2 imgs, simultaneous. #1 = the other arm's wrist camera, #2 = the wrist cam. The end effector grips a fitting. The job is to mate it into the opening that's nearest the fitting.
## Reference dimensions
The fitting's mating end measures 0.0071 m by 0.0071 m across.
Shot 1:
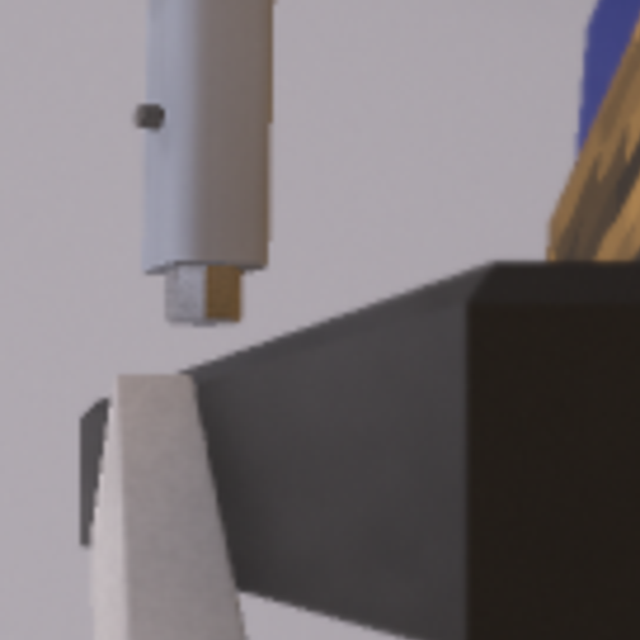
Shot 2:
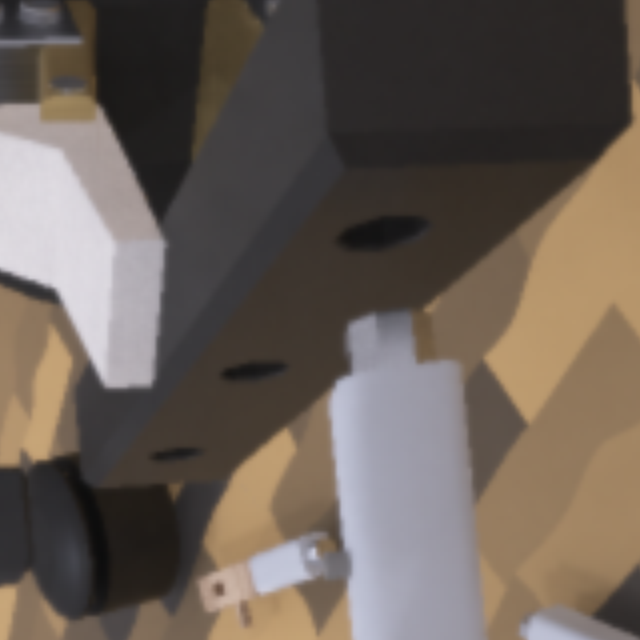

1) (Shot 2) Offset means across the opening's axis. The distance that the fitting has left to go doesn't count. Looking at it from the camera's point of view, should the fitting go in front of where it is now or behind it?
front
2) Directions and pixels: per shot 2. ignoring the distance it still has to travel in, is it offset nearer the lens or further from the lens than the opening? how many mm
further from the lens, 1.3 mm
